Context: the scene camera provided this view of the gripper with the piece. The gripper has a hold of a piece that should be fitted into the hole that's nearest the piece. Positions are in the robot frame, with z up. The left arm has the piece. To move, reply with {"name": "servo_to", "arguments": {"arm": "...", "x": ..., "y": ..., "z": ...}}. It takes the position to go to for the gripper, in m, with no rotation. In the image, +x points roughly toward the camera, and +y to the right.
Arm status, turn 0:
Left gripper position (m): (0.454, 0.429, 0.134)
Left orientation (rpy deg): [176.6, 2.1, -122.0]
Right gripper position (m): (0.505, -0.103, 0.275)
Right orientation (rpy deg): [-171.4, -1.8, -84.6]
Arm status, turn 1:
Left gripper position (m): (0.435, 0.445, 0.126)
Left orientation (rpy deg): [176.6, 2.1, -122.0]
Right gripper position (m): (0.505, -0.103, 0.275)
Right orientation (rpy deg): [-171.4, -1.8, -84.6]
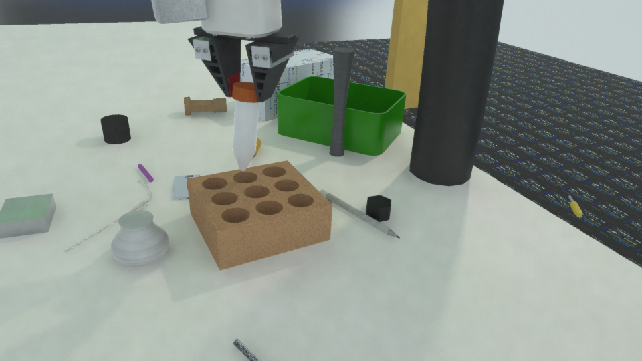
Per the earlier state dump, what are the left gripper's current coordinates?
(0.435, 0.445, 0.126)

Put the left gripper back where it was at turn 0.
{"name": "servo_to", "arguments": {"arm": "left", "x": 0.454, "y": 0.429, "z": 0.134}}

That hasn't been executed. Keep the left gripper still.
{"name": "servo_to", "arguments": {"arm": "left", "x": 0.435, "y": 0.445, "z": 0.126}}
